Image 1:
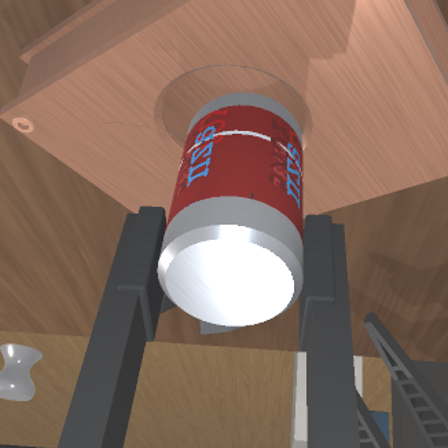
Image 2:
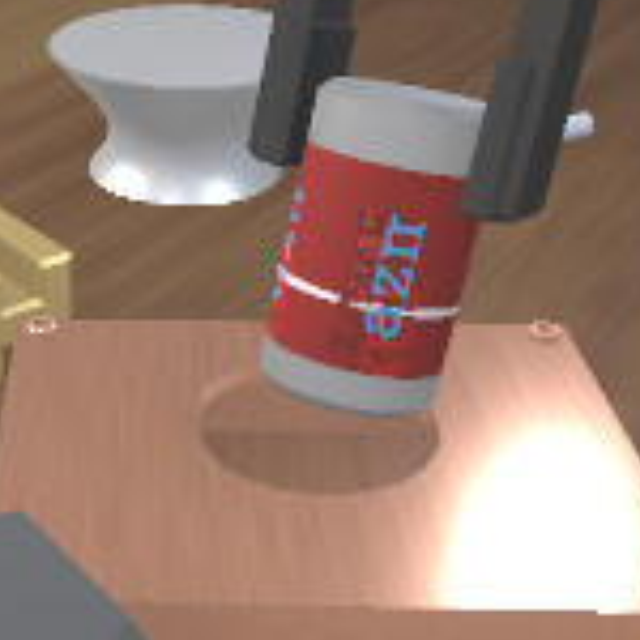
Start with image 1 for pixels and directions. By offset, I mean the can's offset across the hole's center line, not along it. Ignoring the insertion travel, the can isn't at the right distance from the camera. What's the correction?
Move it farther from the camera.
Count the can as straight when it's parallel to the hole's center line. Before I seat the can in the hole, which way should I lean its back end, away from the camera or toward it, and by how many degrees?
Away from the camera, by 15 degrees.
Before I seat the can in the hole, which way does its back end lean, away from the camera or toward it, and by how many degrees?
Toward the camera, by 15 degrees.
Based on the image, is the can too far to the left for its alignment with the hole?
No
